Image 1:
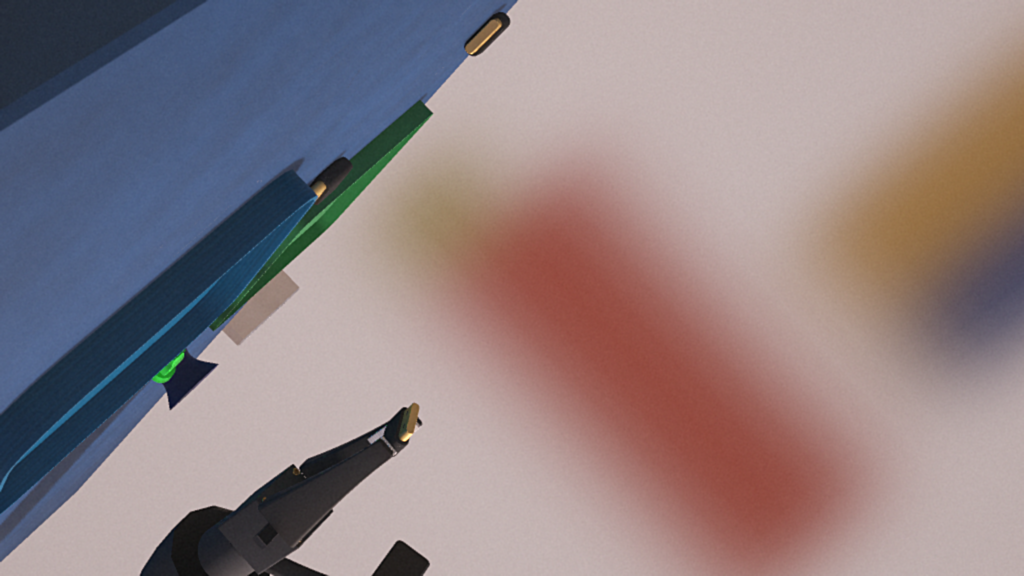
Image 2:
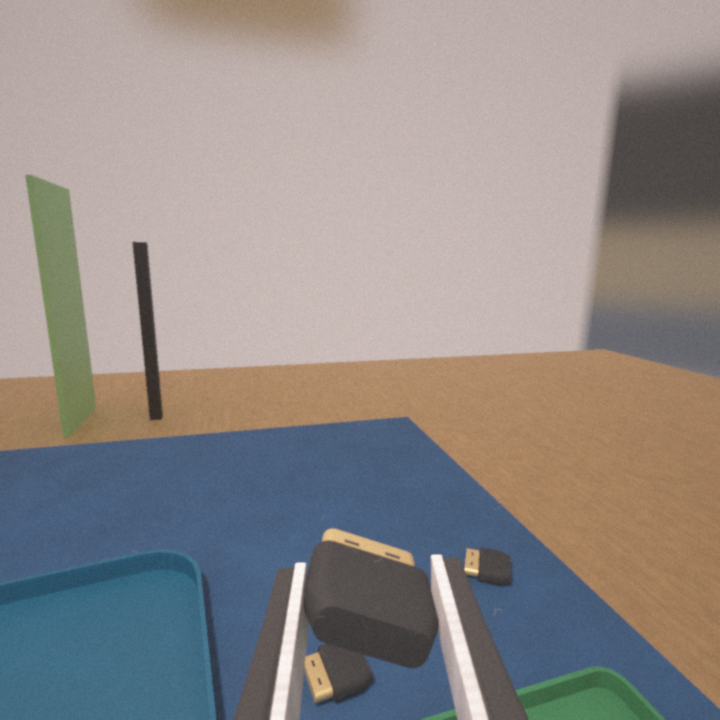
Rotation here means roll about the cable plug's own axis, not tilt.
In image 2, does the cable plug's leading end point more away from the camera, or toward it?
Away
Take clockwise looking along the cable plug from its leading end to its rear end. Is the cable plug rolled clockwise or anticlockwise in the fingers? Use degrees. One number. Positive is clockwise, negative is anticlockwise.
-22
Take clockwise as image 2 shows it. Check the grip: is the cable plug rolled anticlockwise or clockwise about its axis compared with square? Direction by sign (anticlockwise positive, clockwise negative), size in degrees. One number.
-22
